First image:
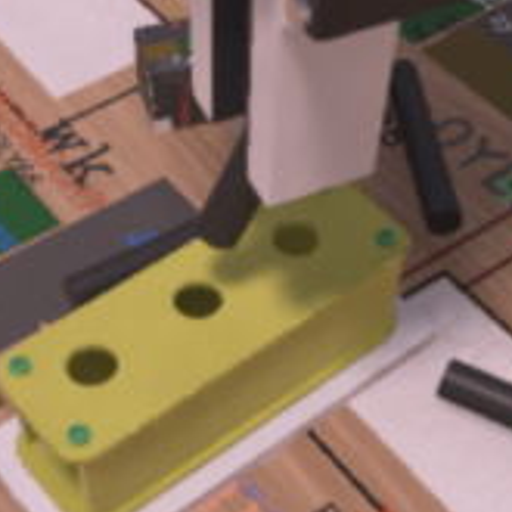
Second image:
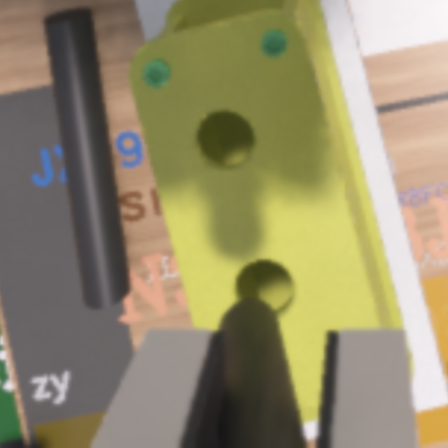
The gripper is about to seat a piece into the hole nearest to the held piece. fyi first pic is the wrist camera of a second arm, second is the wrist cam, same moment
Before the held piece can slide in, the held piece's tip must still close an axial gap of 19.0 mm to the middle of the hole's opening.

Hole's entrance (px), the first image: (198, 297)
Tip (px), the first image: (217, 230)
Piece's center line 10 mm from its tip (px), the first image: (234, 199)
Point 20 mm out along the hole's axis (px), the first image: (195, 234)
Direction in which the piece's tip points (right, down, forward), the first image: [-0.33, 0.58, 0.75]
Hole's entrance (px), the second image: (263, 290)
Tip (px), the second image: (248, 332)
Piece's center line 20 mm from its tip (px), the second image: (254, 376)
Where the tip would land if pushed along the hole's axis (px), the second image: (264, 263)
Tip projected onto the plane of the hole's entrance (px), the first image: (219, 290)
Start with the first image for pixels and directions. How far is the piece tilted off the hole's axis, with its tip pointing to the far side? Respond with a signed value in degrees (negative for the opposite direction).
3
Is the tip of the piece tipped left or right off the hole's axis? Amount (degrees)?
21° left
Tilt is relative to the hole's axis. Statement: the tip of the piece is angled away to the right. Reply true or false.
false
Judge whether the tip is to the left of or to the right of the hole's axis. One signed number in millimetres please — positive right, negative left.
5
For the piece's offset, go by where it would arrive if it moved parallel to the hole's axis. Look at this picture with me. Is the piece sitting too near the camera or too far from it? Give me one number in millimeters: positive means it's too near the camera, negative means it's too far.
-2 mm
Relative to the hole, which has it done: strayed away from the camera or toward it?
away
